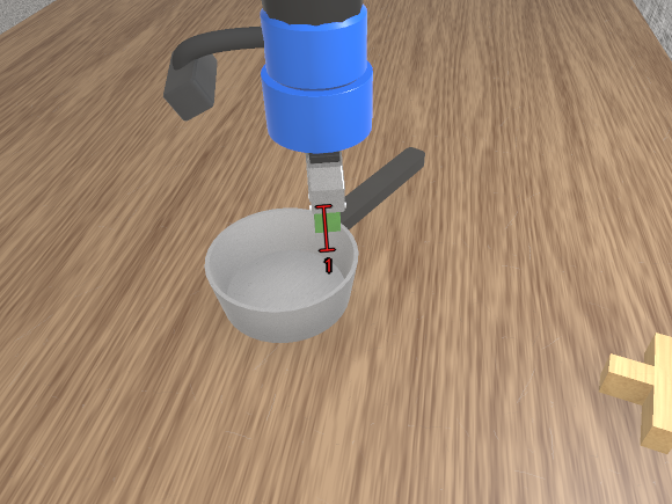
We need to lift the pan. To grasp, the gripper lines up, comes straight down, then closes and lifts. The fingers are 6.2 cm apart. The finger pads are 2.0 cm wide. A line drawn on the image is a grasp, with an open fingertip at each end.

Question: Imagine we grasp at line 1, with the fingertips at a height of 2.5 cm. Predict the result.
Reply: It swings in the fingers, since they grip too far from its center of mass.
